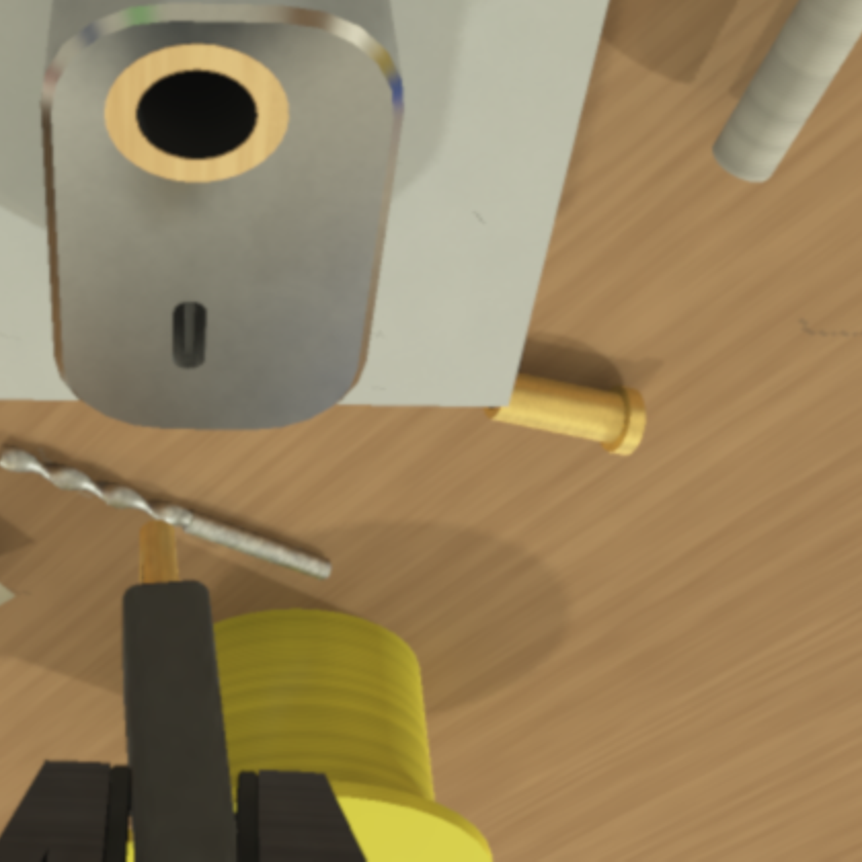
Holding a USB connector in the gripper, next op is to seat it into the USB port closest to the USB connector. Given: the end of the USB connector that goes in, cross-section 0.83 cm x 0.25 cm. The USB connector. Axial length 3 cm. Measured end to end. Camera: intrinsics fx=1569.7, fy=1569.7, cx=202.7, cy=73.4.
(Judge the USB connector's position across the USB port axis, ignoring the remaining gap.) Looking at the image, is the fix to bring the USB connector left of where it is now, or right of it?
The fix is to bring it right.

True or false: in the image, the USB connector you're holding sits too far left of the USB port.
True

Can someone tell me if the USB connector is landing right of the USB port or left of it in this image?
It's landing left of it.

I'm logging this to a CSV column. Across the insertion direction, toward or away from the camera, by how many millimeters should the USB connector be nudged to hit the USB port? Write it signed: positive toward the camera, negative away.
1.0

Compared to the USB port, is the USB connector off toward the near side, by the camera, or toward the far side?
Toward the far side, 1.0 mm.

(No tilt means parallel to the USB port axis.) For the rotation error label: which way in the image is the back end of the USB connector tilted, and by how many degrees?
Right, 6°

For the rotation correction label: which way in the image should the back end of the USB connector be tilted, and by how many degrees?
Left, 6°
